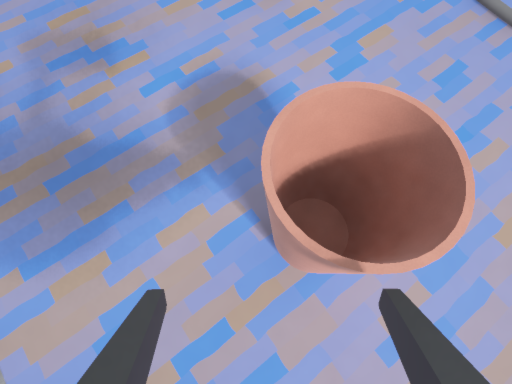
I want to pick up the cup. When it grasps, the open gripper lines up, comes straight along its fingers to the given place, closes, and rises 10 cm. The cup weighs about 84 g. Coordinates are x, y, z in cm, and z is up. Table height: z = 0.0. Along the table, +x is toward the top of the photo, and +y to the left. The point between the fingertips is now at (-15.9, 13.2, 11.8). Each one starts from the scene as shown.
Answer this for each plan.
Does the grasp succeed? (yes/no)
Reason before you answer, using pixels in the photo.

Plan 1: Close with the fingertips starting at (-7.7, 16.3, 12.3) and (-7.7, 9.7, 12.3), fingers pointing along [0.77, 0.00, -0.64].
Open fingertips: (191, 74) and (359, 76)
Their height above the table: 12.3 cm
Way in: clear.
Between the pads: nothing. They close 1.3 cm to the side of it.
Answer: no

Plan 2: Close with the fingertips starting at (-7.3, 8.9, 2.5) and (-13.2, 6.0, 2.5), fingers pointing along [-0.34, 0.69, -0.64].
Open fingertips: (322, 173) and (375, 258)
Their height above the table: 2.5 cm
Way in: clear.
The fingers overlap it by 2.0 cm from their tips.
They meet a corner or a slope.
That's too steep for friction to hold.
Answer: no
